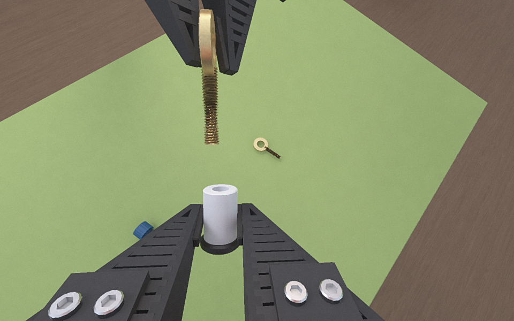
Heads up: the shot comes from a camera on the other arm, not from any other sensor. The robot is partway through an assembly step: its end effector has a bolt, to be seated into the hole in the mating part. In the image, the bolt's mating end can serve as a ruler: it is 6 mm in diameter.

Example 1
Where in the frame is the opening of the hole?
[220, 188]
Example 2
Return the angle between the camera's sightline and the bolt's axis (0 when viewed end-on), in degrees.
83.5
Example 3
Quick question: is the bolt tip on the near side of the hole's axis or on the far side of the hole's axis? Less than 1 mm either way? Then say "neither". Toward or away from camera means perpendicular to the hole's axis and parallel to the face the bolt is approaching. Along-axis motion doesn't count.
neither
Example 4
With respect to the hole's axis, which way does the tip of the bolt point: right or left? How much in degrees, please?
1.2° right
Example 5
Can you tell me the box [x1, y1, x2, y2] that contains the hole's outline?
[211, 186, 229, 191]
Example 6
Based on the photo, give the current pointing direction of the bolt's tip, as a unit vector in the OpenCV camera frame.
[-0.01, 0.98, 0.19]
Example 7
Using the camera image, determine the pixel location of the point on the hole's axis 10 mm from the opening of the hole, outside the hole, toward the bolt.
[220, 164]
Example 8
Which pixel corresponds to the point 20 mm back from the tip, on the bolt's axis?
[210, 89]
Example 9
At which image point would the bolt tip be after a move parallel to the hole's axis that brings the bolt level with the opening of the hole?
[212, 189]
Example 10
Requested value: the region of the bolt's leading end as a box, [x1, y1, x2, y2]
[204, 143, 219, 145]
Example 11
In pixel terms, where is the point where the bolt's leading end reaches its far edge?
[212, 143]
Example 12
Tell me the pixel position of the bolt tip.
[211, 144]
